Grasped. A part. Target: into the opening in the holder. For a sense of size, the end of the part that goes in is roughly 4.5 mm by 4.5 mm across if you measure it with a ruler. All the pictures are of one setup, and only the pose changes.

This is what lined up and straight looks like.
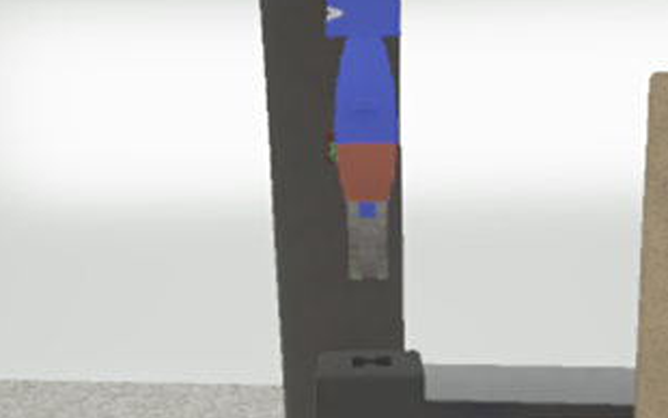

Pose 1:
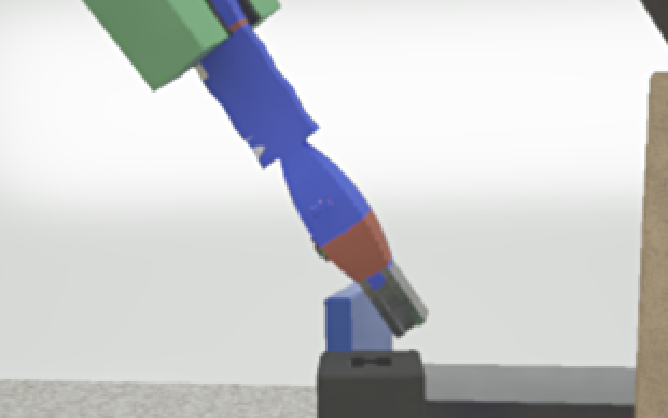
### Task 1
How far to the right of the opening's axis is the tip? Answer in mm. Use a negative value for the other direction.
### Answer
5.6
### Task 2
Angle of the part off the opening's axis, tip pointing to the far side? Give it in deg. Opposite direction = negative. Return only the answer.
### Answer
2
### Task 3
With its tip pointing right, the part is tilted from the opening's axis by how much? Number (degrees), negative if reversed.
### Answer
33
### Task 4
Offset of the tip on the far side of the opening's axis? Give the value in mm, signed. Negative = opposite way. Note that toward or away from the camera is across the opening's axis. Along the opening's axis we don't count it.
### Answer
9.7
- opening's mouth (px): [370, 361]
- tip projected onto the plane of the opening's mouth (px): [413, 343]
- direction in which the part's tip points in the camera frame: [0.56, 0.78, 0.27]
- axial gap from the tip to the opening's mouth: 2.4 mm

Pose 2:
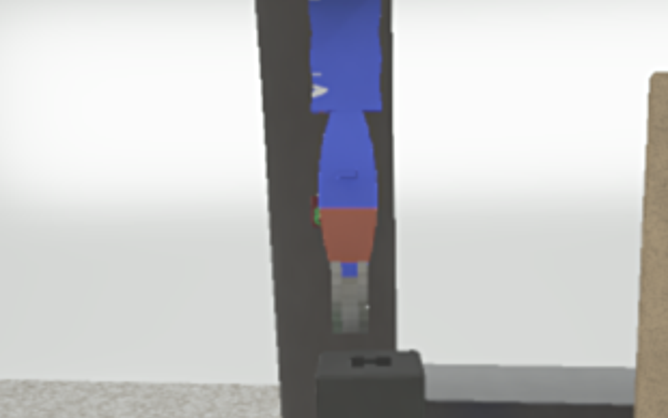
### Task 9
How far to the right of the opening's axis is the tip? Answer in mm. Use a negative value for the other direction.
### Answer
-2.4
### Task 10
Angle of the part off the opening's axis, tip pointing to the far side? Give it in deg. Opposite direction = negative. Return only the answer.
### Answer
-6
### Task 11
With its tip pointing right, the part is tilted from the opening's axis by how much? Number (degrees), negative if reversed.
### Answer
0
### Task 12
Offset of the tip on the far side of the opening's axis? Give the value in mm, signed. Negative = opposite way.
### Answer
5.9
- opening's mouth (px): [370, 361]
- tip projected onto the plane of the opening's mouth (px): [351, 351]
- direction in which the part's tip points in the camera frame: [0.01, 0.98, 0.21]
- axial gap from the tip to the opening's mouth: 2.5 mm
